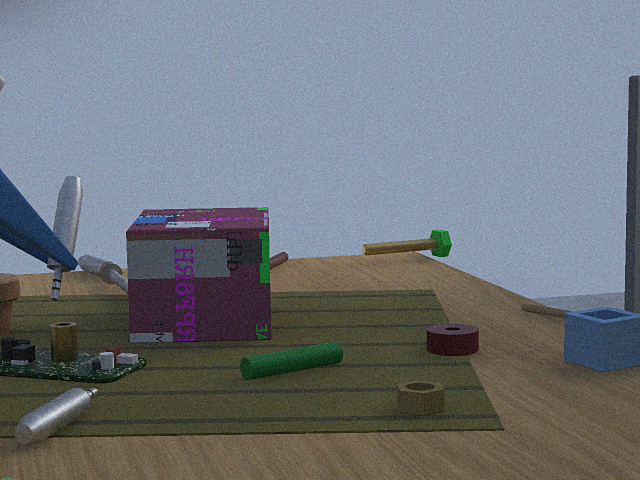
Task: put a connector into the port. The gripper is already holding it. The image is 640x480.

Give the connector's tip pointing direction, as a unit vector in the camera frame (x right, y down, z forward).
[-0.09, 0.95, -0.30]
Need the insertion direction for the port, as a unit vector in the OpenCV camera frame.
[0.02, 0.99, 0.14]
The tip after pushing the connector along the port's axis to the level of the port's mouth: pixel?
(55, 324)
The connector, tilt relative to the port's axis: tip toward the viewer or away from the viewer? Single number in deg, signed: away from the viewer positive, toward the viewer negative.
-24.2
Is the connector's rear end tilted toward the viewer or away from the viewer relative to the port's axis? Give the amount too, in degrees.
24.2° away
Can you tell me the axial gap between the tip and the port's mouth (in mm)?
10.4
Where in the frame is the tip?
(54, 300)
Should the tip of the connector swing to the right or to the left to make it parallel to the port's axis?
Right
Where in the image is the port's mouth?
(63, 324)
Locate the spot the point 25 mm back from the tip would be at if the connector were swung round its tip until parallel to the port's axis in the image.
(51, 241)
